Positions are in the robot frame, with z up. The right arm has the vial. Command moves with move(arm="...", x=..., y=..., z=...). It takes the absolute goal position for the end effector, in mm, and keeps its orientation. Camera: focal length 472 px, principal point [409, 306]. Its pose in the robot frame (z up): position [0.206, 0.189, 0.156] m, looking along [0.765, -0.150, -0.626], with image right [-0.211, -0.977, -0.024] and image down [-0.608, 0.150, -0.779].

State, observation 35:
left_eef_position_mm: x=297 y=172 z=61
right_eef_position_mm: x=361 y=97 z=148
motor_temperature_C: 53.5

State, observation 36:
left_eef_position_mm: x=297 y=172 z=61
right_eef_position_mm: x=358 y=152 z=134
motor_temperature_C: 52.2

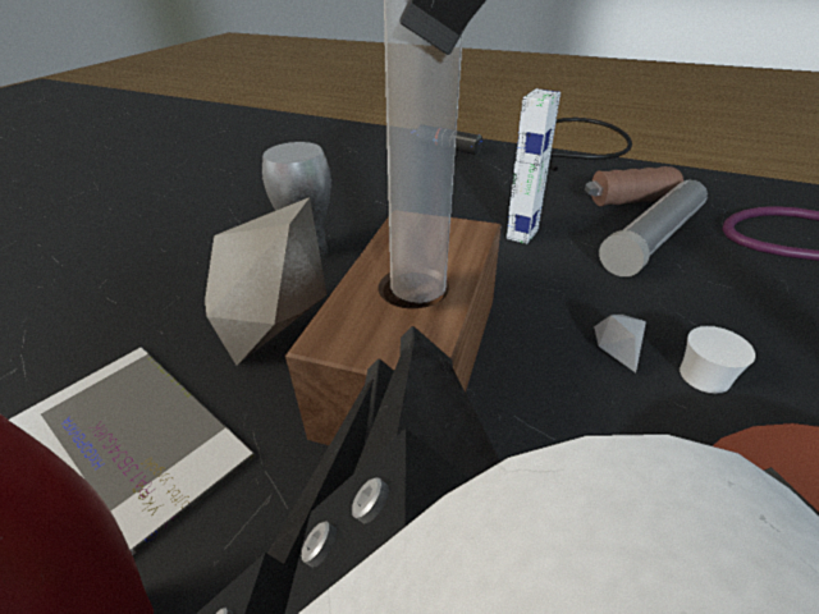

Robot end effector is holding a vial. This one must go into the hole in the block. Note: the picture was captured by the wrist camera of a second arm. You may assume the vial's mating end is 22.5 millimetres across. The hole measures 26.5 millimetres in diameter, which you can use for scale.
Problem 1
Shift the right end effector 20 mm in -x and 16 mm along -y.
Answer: move(arm="right", x=338, y=136, z=134)
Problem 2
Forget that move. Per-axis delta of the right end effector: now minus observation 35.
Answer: x=-3 y=55 z=-14
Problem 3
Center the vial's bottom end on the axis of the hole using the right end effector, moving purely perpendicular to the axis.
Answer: move(arm="right", x=365, y=153, z=134)
